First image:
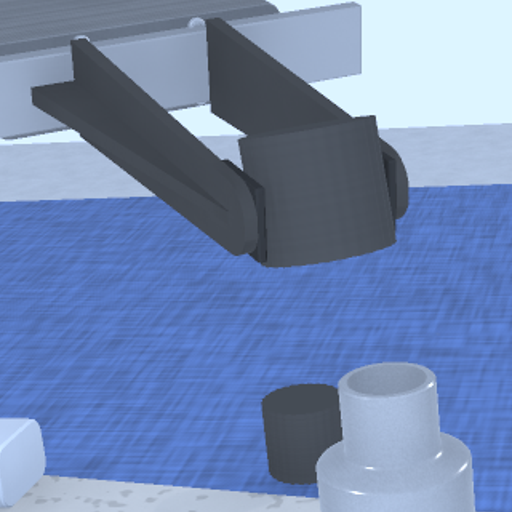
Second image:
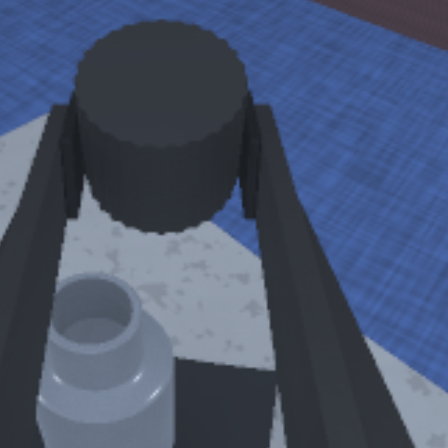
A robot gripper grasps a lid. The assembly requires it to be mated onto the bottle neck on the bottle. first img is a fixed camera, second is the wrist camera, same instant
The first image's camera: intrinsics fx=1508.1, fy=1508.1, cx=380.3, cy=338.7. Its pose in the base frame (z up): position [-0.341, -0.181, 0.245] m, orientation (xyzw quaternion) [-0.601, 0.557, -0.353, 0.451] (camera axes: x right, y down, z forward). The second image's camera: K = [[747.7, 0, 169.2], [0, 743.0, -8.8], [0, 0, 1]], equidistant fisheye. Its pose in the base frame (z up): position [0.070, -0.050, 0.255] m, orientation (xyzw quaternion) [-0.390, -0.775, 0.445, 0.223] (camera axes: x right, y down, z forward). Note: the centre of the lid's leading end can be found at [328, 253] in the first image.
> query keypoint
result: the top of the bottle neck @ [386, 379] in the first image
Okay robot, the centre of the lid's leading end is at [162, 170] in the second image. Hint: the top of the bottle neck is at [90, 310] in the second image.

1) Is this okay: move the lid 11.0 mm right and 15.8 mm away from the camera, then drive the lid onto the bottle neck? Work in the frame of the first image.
No. Swing the lid's top 5° right and 9° towards the camera, pivoting on its leading end. Then make that move, and guide it straight on.
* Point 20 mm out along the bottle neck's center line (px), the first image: [380, 302]
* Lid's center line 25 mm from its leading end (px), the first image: [309, 143]
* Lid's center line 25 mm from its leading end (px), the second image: [160, 91]
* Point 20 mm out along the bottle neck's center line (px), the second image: [83, 258]
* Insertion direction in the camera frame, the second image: [0.00, 0.86, 0.50]
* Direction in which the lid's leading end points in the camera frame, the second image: [0.00, 0.76, 0.65]
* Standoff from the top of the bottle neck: 38.3 mm
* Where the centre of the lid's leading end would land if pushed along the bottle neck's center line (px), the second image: [163, 281]
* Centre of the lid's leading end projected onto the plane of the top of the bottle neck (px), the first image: [343, 408]
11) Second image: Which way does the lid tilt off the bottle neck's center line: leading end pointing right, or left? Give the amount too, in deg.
Right, 1°
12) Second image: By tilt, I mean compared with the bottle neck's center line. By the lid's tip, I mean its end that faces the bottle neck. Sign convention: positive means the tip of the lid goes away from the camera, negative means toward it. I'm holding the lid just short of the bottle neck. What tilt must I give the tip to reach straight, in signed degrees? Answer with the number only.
-11
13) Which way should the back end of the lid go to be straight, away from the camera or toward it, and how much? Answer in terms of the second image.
Away from the camera, 11 degrees.
